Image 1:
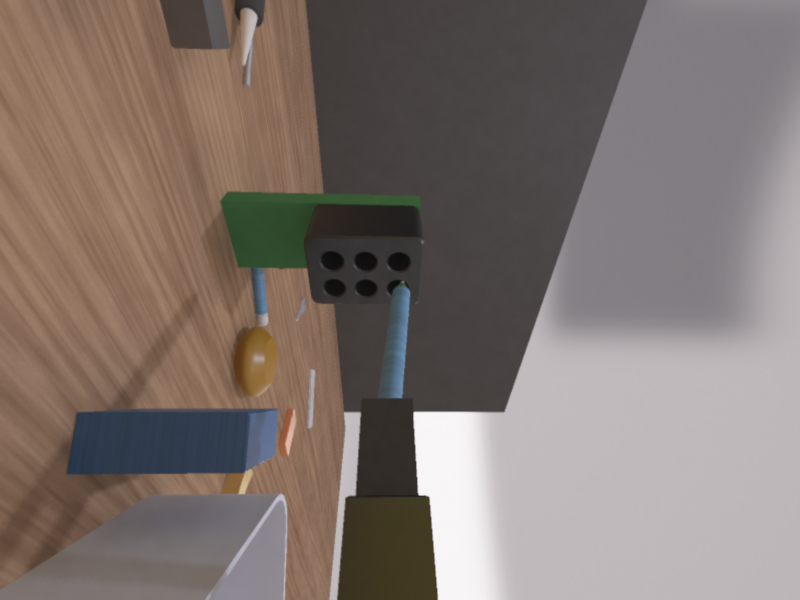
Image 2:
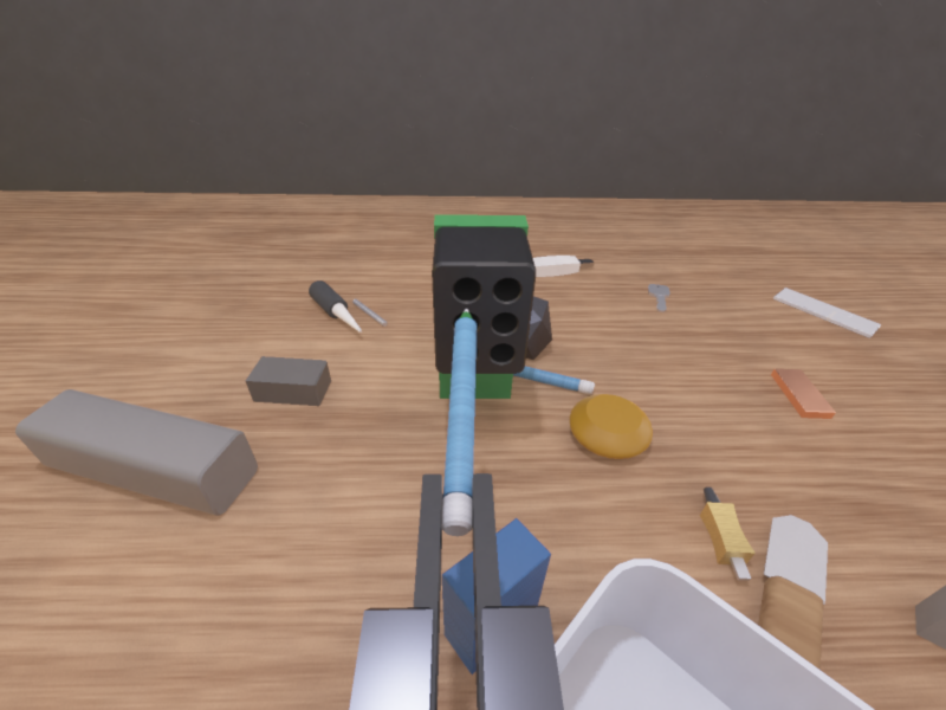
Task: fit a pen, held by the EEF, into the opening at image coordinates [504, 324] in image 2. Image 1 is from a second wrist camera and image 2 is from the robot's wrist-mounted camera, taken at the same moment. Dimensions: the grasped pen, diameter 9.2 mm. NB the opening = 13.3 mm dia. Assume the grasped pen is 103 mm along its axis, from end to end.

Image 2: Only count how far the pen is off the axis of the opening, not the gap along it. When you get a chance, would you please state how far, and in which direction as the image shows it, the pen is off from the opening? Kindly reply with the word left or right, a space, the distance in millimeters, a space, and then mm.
left 17.8 mm

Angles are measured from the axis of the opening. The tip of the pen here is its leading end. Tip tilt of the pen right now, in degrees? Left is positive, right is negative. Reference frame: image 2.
-3°

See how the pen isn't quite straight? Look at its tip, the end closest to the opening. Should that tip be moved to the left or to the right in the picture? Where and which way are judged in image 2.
Left

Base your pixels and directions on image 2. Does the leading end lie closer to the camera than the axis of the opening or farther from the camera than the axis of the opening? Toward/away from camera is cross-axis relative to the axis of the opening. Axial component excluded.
closer

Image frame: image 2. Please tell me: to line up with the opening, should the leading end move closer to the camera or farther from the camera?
farther

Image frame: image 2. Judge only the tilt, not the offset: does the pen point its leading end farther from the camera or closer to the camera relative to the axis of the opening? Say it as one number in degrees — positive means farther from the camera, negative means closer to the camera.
-5

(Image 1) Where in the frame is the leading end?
[402, 281]

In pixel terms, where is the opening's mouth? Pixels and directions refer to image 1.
[366, 288]

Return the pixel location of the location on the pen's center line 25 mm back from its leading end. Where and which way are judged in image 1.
[399, 308]

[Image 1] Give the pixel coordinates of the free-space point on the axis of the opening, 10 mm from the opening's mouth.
[365, 298]

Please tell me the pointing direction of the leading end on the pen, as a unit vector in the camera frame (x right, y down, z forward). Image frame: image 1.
[0.07, -0.60, 0.80]

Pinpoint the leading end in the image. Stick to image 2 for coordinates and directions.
[466, 309]

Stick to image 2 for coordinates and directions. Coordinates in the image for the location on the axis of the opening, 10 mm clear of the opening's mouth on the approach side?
[506, 335]

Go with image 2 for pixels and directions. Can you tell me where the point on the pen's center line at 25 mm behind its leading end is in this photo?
[464, 347]

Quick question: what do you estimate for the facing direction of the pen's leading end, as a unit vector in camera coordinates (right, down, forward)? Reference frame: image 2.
[0.02, -0.70, 0.71]

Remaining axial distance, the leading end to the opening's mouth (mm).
19.7 mm

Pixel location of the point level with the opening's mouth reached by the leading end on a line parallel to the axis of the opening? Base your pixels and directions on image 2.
[465, 287]

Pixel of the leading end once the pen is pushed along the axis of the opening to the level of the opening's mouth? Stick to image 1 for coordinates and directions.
[401, 262]

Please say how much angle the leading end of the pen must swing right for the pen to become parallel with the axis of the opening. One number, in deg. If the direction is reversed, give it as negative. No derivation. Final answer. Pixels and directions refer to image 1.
-5

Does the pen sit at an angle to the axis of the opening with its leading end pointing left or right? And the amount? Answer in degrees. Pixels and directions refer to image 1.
5° right
